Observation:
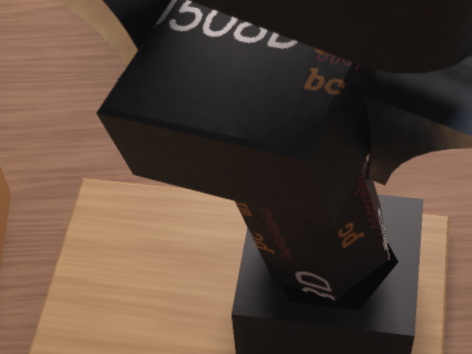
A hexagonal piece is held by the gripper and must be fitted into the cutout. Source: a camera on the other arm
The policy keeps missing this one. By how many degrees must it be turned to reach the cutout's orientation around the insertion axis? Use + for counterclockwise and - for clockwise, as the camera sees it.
18°
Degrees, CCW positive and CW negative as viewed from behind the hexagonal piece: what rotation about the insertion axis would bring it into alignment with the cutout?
18°
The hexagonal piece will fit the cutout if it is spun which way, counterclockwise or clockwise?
counterclockwise
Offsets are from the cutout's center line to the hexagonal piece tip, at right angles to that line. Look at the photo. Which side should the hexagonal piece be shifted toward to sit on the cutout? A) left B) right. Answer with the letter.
B
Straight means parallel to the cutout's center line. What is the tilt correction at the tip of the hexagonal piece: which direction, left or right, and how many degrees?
Left, 13°
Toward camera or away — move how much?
1 mm toward the camera.
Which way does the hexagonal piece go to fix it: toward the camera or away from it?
Toward the camera, 1 mm.
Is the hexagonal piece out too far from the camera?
Yes
